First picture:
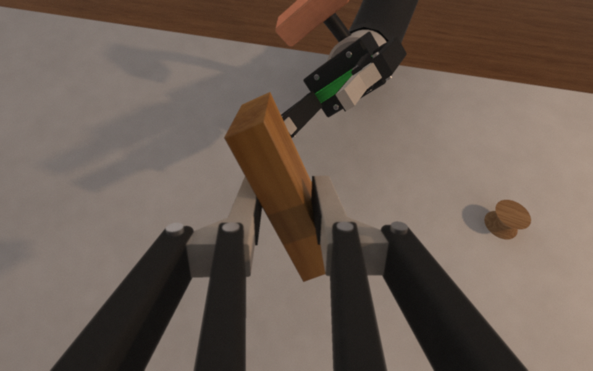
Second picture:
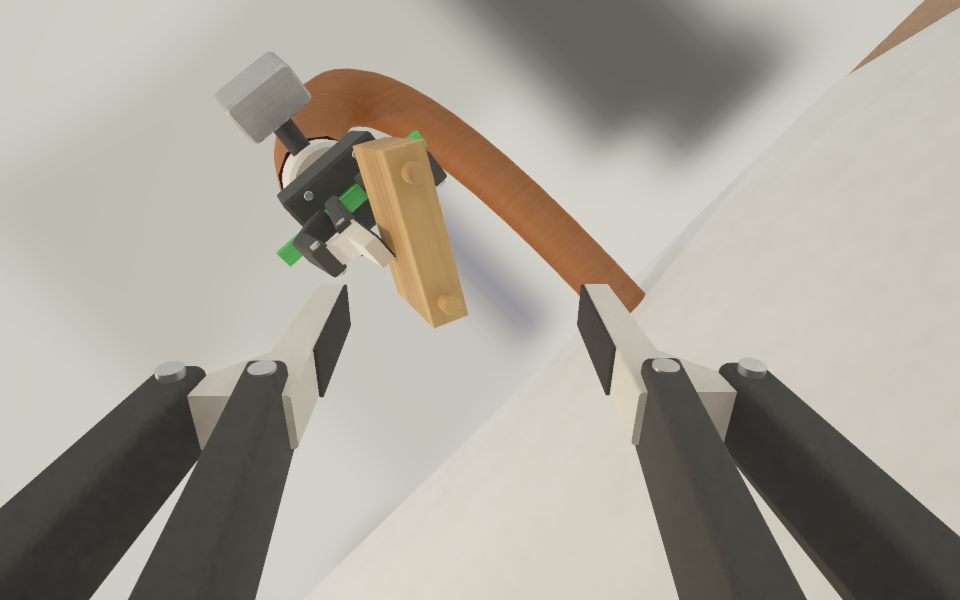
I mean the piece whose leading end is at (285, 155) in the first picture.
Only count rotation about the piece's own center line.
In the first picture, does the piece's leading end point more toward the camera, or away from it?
Away
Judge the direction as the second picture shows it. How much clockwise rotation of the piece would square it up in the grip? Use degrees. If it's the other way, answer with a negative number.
-24
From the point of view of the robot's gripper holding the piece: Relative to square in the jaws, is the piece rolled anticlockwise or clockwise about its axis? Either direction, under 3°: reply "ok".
Anticlockwise
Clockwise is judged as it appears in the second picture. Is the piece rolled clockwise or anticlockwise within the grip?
Clockwise
